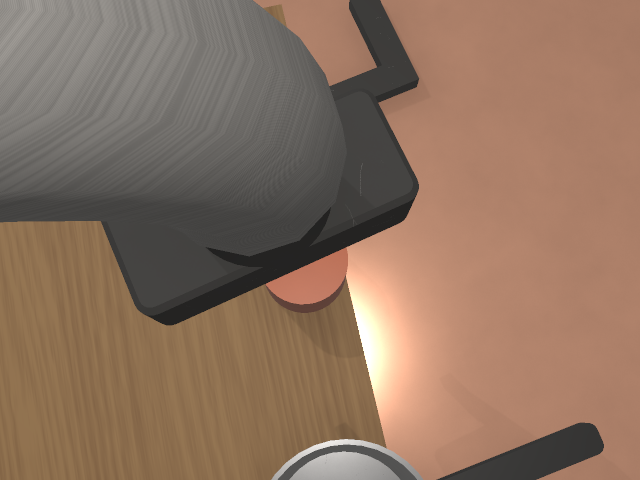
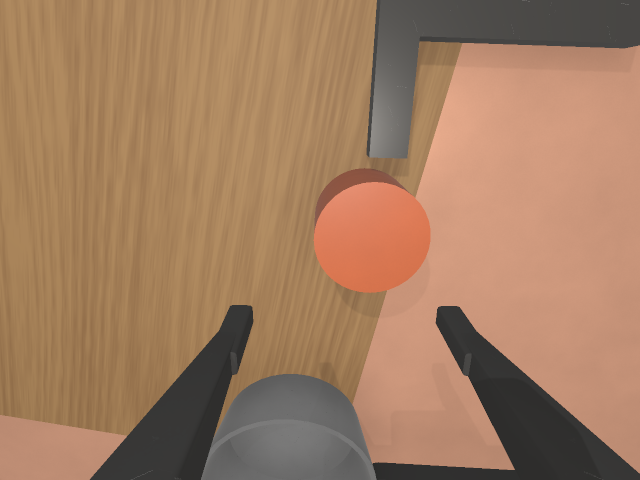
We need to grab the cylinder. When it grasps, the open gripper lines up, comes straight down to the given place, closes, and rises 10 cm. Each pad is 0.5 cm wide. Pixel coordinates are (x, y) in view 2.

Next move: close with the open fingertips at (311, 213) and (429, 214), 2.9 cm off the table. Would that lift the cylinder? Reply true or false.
true
